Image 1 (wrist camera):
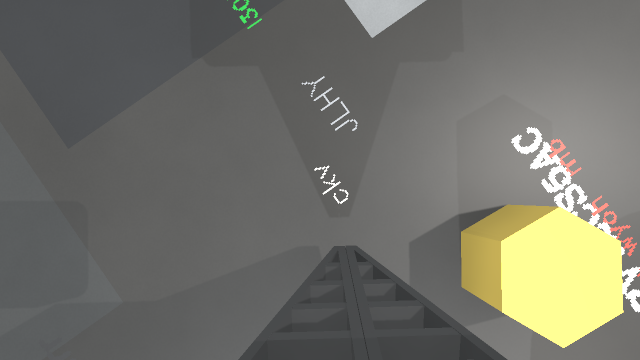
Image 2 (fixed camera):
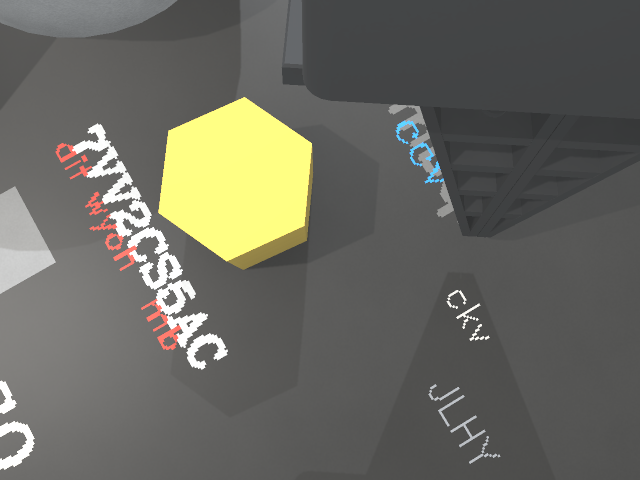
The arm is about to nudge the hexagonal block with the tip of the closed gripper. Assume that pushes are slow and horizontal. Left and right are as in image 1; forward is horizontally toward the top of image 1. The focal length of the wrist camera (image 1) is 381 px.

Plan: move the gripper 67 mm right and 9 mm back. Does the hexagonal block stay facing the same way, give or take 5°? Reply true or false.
false

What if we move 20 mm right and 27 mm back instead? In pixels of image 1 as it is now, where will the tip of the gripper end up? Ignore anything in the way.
(398, 334)

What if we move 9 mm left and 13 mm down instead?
(322, 257)

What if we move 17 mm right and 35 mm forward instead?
(389, 171)
